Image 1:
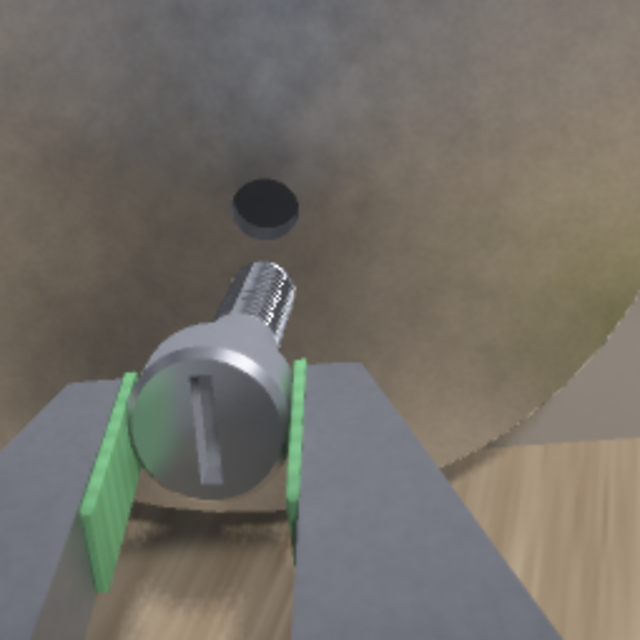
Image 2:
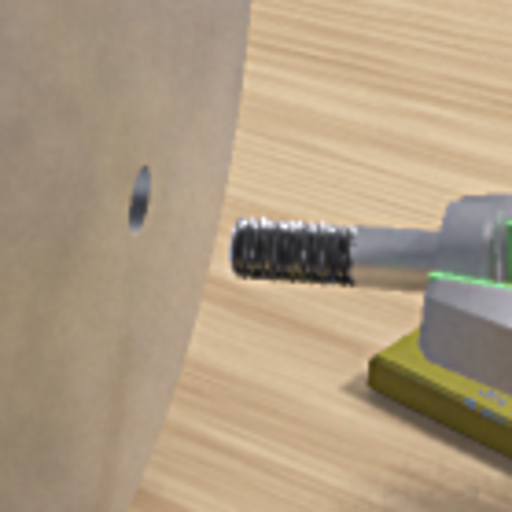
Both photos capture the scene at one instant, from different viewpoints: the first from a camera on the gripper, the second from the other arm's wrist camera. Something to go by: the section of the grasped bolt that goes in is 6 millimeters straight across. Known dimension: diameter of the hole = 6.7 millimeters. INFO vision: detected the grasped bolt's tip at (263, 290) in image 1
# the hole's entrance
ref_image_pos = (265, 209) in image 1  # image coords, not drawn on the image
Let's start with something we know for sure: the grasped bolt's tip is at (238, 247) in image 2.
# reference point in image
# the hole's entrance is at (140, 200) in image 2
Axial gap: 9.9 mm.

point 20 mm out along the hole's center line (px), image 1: (249, 319)
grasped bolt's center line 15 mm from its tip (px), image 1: (232, 365)
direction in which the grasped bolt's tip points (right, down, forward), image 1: [0.10, -0.15, 0.98]
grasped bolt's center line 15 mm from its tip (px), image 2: (392, 259)
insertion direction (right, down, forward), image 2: [-0.96, -0.15, 0.24]
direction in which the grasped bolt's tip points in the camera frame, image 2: [-0.93, -0.04, 0.36]
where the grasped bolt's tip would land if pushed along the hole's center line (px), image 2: (139, 230)
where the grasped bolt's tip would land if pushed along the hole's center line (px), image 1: (269, 240)

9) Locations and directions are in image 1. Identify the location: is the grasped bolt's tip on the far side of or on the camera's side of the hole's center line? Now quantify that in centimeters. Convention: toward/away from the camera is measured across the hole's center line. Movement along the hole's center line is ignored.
0.32 cm to the far side

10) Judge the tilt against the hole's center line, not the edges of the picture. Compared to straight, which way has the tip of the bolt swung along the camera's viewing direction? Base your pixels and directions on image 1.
Away from the camera

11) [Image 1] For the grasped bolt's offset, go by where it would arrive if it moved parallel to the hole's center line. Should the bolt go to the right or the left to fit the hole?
It should go to the left.

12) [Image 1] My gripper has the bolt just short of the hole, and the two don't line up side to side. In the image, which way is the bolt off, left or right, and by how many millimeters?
Right, 0.9 mm

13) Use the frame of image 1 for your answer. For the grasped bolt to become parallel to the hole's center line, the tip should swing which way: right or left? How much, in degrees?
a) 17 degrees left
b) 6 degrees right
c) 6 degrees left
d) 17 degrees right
c
